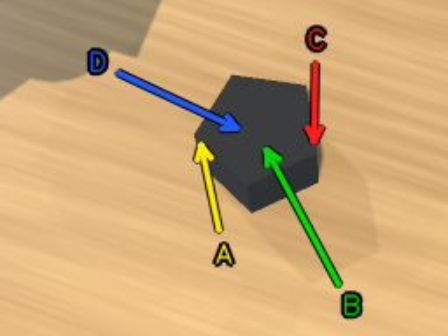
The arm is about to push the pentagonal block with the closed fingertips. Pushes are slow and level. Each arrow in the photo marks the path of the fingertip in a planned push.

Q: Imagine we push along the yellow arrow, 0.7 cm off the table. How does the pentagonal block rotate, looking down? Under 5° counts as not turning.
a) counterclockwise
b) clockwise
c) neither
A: b
